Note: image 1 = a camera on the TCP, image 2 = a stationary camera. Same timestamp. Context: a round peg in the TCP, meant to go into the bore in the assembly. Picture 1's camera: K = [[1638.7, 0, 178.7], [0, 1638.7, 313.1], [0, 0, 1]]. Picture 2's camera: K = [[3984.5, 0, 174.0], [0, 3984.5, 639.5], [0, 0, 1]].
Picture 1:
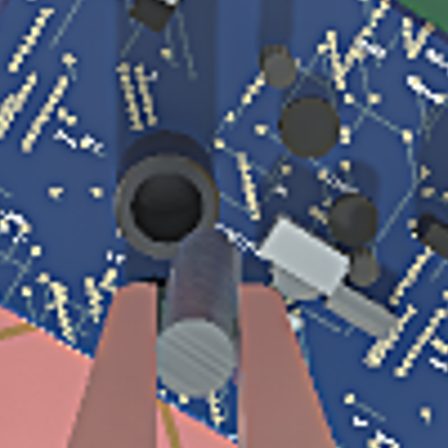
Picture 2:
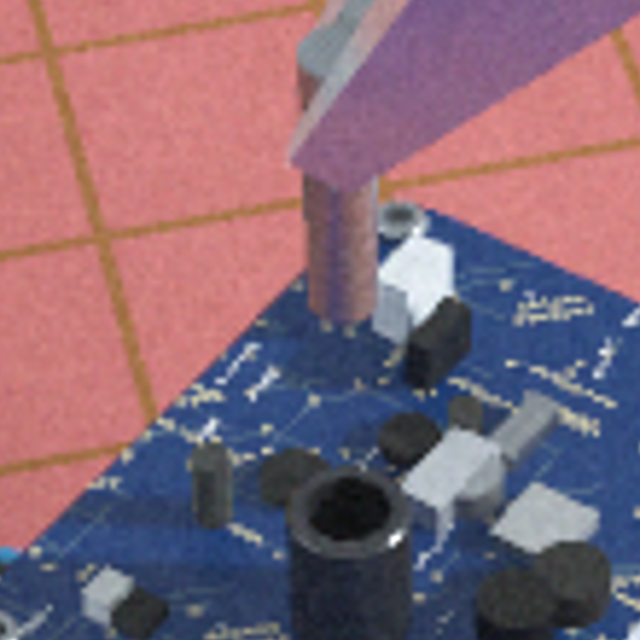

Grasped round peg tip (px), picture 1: (207, 261)
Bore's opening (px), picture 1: (167, 207)
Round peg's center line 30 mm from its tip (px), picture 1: (194, 353)
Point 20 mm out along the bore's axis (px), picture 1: (169, 251)
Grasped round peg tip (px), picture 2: (343, 297)
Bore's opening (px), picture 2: (348, 509)
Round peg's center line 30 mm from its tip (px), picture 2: (335, 63)
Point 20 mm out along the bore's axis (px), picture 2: (344, 362)
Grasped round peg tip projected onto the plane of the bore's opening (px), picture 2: (348, 480)
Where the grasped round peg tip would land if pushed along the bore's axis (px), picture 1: (200, 206)
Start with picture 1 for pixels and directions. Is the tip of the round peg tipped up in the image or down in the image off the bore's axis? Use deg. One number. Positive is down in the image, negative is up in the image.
0.1
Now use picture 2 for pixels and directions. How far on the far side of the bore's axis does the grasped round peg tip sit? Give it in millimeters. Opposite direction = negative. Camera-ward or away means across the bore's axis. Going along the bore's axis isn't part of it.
3.7
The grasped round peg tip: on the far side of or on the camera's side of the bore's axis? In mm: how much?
Far side, 3.7 mm
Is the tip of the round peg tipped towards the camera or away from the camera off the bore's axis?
Away
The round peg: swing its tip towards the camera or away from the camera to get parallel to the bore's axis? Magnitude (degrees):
Towards, 3.8°
